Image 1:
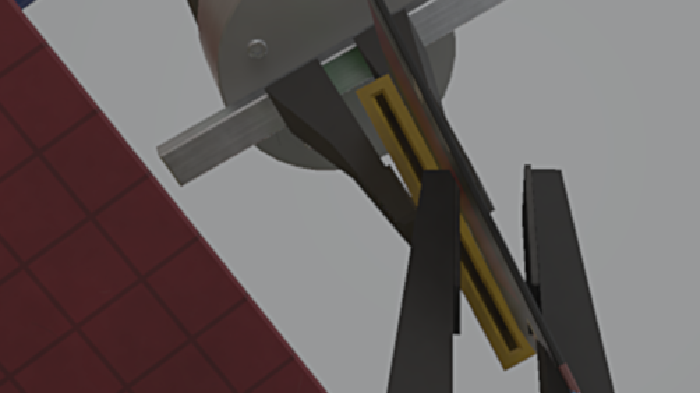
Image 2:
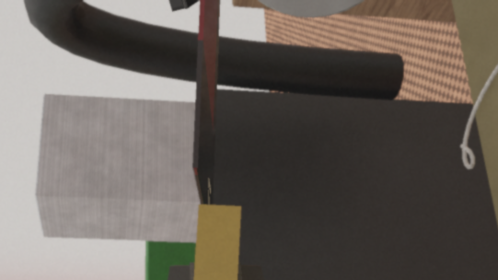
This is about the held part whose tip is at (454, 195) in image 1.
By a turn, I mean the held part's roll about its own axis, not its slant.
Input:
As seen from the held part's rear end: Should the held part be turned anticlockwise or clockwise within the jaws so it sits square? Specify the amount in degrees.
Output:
Clockwise, 26.5 degrees

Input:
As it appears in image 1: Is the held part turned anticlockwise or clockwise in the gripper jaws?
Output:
Anticlockwise
